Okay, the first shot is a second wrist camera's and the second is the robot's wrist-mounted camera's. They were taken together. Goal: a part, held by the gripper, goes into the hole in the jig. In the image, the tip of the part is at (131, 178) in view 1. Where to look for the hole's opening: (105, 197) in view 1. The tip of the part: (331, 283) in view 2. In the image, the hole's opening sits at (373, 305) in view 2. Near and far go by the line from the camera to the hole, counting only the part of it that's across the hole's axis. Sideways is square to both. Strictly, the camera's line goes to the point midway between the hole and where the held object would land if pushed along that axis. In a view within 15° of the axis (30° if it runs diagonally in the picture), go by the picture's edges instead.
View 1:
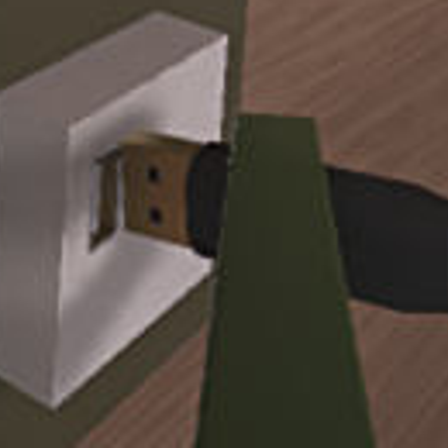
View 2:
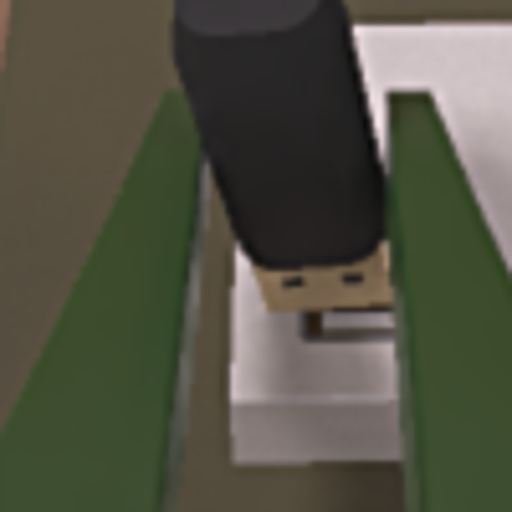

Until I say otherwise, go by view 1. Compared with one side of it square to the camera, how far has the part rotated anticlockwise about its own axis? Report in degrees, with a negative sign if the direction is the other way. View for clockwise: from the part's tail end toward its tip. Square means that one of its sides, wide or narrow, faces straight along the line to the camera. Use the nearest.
+31

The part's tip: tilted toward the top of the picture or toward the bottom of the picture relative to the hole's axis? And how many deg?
down, 7 degrees

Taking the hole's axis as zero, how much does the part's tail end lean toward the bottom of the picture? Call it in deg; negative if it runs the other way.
-7
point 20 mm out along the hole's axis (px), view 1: (225, 253)
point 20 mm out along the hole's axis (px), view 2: (381, 201)
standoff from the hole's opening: 4.1 mm
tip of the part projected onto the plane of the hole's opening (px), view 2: (330, 303)
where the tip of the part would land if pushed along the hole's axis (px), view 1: (107, 168)

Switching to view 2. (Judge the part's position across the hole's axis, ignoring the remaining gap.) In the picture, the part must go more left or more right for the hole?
More right

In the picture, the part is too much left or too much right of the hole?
Too much left
